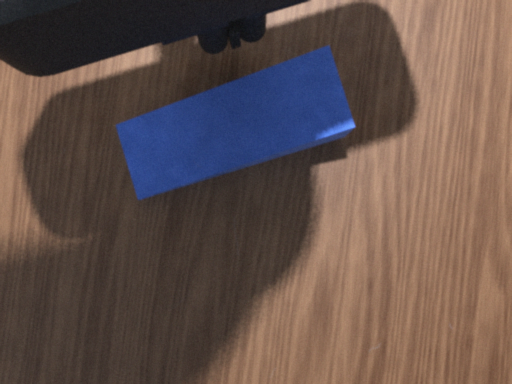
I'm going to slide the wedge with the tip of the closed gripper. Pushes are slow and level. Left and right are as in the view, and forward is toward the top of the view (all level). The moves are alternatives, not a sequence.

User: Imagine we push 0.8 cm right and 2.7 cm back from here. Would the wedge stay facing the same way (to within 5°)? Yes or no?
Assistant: Yes

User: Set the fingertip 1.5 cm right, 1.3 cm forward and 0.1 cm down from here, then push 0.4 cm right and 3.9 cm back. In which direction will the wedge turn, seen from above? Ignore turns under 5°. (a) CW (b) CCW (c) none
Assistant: a

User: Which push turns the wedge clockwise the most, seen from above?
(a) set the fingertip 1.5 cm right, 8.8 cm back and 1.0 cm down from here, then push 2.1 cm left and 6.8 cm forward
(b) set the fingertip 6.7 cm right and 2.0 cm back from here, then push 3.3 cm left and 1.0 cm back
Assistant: (a)

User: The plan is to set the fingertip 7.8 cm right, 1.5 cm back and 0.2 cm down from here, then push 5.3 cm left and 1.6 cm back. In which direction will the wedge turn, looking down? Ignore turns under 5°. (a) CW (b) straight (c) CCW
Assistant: b

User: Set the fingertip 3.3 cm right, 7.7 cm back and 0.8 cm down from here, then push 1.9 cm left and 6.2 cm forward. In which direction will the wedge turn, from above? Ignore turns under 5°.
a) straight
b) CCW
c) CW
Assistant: b

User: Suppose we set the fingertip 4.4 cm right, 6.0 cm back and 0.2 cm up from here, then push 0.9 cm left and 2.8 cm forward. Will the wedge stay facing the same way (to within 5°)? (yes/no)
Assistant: no

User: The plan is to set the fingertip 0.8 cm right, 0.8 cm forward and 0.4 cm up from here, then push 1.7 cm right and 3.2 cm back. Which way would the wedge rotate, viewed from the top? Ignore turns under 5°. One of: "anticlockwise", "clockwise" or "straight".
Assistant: clockwise
